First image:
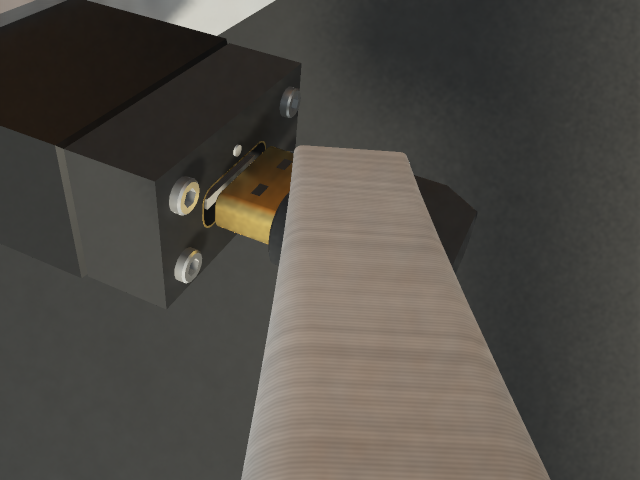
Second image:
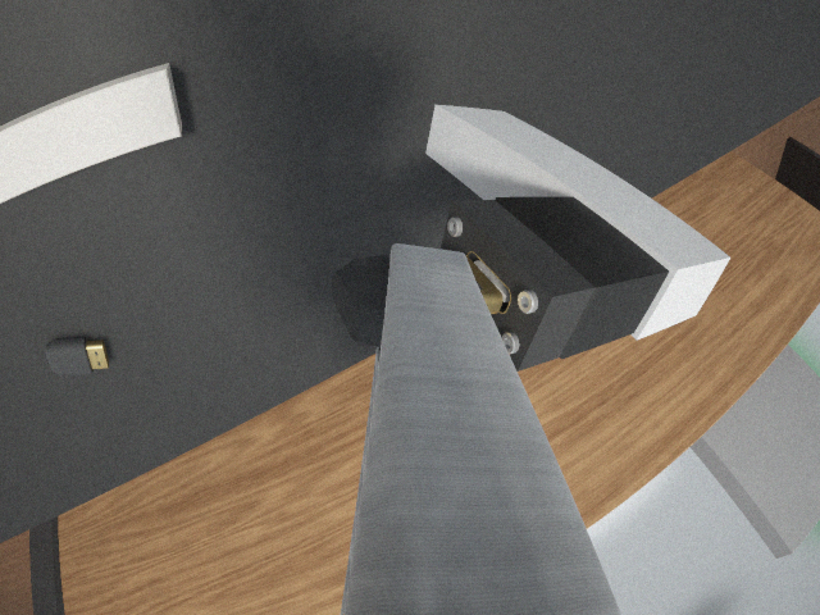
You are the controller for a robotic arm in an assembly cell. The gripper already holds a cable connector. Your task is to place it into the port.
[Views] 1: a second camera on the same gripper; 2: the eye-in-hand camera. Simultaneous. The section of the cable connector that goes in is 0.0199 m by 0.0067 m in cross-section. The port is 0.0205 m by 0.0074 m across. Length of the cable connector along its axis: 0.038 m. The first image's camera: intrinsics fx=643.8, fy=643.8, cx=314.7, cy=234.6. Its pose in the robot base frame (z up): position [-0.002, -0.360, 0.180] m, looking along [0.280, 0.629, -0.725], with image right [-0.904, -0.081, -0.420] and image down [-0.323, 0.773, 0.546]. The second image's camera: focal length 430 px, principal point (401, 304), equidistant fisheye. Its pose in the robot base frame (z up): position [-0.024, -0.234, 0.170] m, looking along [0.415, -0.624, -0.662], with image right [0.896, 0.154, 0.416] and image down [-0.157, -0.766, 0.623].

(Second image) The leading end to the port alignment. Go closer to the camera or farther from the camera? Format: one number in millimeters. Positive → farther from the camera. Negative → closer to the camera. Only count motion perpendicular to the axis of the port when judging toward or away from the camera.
0
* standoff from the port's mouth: 2 mm
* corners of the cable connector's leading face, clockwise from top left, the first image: (213, 197), (273, 141), (271, 172), (214, 230)
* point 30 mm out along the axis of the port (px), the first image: (400, 239)
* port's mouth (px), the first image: (236, 182)
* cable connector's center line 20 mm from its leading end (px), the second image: (414, 294)
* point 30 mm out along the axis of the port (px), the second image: (383, 298)
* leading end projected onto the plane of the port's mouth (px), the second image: (486, 282)
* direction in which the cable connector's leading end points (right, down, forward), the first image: [-0.90, -0.32, 0.28]
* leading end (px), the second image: (480, 283)
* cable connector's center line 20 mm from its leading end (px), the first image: (352, 221)
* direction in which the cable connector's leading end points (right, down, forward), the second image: [0.90, -0.16, 0.41]
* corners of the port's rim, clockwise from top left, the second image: (469, 249), (512, 294), (503, 316), (463, 270)
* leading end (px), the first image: (245, 184)
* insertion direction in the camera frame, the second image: [0.90, -0.16, 0.42]
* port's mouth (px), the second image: (486, 281)
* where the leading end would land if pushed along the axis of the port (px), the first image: (236, 181)
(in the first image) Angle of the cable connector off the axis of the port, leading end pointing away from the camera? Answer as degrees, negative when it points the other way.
0
